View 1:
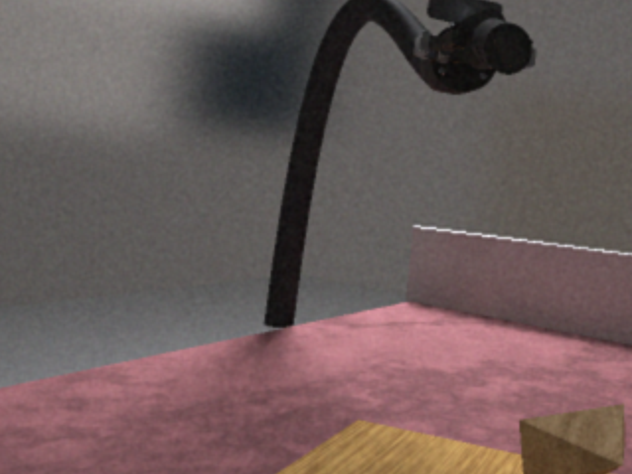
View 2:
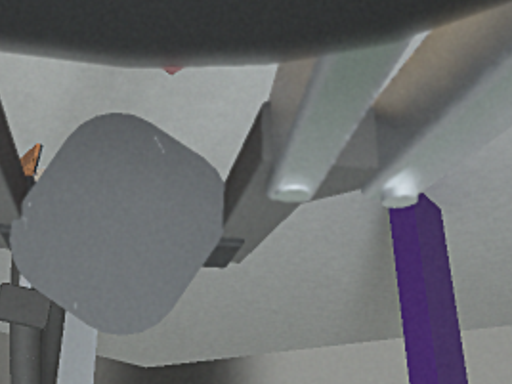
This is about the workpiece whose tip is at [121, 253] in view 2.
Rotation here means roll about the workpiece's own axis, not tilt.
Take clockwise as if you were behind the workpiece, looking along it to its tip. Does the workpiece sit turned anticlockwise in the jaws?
No

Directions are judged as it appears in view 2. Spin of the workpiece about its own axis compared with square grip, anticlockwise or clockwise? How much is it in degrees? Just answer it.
31.1° clockwise
